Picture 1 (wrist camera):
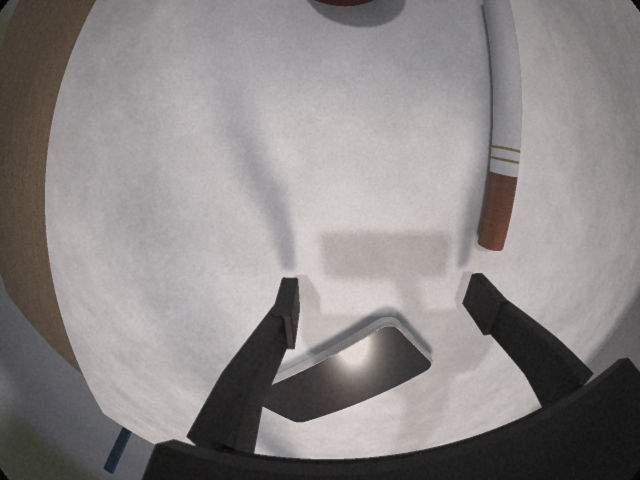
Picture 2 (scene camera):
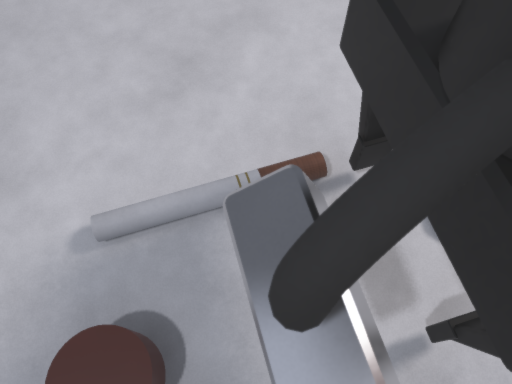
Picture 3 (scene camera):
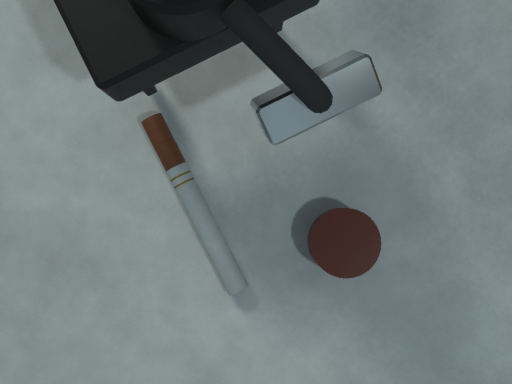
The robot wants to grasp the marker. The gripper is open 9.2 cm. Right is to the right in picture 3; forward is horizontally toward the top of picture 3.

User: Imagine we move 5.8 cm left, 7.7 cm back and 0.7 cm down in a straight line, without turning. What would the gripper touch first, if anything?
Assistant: Nothing
